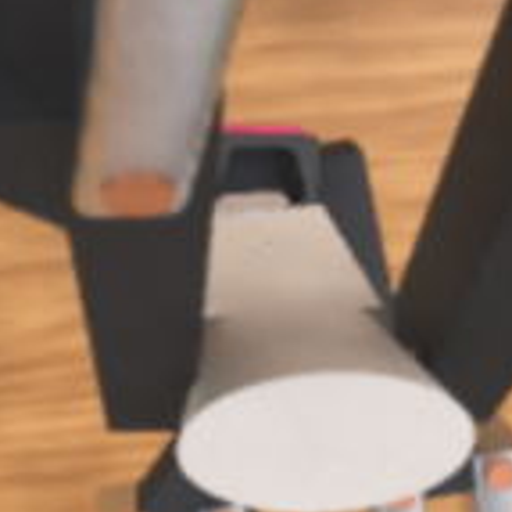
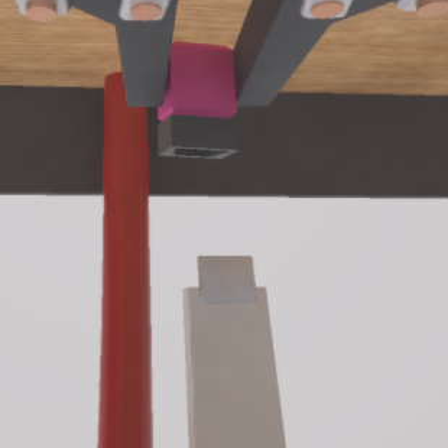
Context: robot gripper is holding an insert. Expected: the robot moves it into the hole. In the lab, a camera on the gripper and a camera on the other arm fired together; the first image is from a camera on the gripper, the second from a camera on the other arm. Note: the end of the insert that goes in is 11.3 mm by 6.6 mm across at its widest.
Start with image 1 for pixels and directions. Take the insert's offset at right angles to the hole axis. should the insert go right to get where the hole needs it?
yes

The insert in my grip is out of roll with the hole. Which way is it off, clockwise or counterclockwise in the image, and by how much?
Counterclockwise, by 5.6°.

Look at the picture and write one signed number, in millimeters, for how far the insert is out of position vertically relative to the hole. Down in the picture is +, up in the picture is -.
+3.2 mm

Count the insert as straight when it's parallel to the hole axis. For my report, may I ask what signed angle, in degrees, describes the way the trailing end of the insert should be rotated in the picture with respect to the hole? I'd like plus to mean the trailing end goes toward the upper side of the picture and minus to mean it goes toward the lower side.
+7.0°

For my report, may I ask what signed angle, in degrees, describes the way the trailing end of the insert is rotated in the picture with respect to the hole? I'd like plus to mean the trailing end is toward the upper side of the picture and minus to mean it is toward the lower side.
-7.0°

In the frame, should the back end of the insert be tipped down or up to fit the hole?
up
